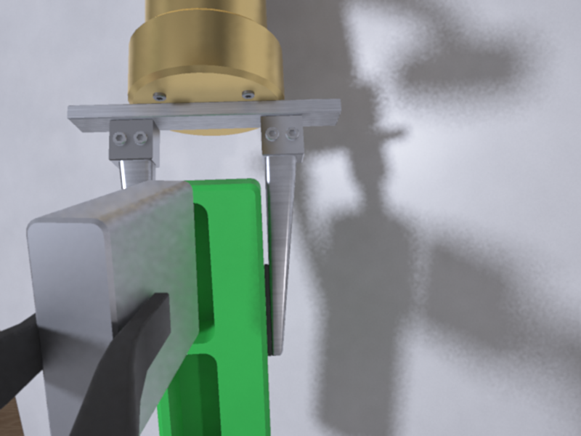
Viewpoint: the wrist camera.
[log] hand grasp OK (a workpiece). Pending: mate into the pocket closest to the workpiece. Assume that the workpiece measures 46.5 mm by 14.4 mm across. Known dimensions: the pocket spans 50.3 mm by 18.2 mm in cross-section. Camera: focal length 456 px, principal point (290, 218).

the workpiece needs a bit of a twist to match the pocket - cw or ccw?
ccw
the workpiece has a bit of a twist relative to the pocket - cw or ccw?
cw
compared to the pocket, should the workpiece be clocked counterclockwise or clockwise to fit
counterclockwise
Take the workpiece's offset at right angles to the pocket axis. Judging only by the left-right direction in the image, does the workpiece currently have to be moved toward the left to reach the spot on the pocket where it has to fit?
Yes
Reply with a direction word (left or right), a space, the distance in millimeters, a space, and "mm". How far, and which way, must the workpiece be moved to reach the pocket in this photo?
left 1 mm
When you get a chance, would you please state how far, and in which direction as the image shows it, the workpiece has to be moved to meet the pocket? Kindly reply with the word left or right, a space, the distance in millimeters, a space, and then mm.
left 1 mm
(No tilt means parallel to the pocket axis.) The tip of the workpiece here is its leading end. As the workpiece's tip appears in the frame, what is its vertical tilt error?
Tip tilted up
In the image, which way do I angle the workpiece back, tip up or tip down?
Tip down
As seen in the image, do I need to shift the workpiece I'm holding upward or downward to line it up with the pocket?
downward
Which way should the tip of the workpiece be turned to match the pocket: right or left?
Left
